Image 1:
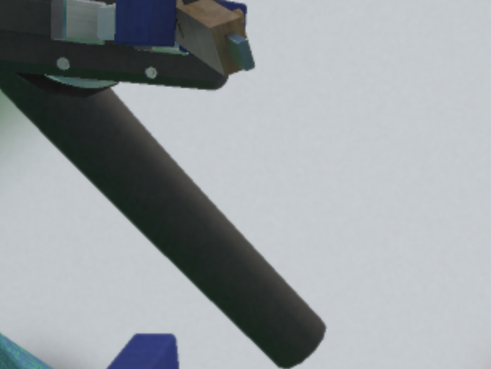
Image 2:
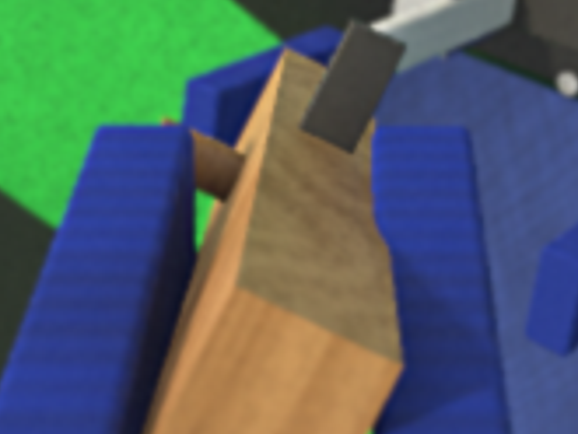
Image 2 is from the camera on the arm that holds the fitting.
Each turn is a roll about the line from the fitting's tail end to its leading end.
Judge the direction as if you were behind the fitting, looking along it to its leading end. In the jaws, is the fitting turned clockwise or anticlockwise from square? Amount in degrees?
Clockwise, 26°
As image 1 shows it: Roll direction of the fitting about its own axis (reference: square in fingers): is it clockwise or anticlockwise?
Anticlockwise
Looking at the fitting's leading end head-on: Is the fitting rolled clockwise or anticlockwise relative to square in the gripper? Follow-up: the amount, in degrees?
Anticlockwise, 26°
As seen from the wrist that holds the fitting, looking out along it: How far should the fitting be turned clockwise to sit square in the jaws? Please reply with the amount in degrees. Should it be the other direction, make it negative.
-26
